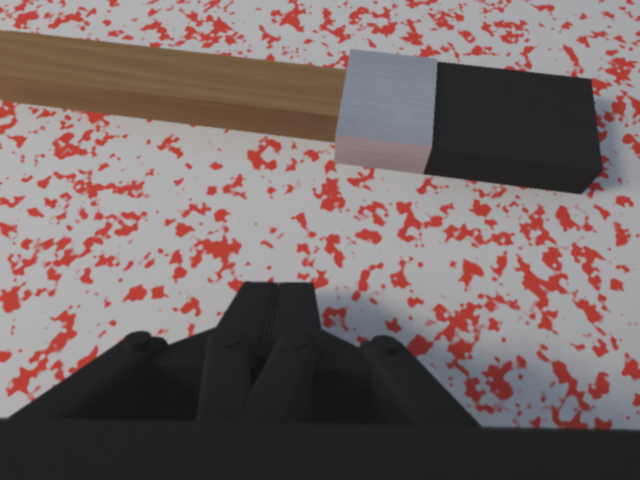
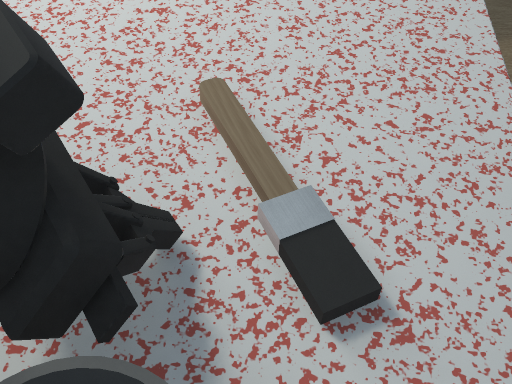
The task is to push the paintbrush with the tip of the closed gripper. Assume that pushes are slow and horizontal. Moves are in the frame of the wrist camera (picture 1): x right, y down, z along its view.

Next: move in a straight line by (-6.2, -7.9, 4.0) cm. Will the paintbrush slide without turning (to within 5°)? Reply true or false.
false
